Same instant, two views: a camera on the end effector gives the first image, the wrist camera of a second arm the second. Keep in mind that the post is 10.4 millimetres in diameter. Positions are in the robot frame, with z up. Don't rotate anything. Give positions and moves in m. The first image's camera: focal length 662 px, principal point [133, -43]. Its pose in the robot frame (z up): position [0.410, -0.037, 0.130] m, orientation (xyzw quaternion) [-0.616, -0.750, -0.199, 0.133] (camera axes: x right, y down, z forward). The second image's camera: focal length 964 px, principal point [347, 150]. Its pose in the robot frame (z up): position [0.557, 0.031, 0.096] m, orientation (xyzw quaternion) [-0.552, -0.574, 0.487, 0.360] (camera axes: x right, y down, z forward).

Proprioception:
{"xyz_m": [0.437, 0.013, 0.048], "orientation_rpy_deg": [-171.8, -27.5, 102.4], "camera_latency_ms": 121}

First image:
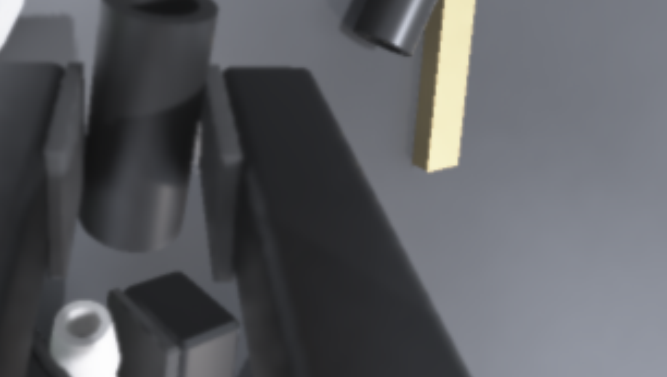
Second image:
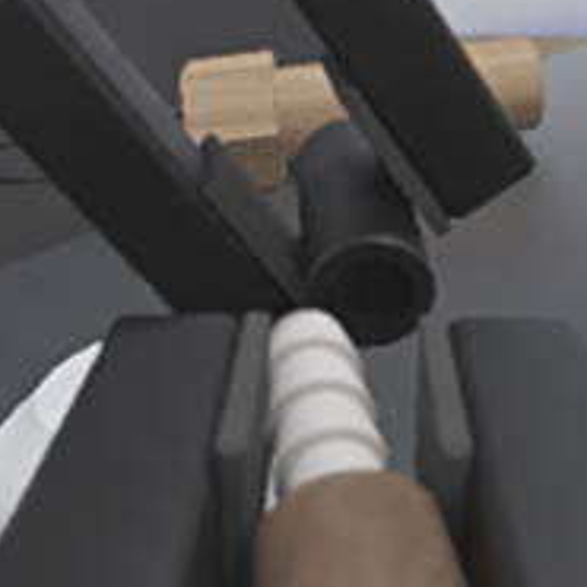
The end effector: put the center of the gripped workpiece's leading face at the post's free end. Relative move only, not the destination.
[0.015, -0.005, 0.002]
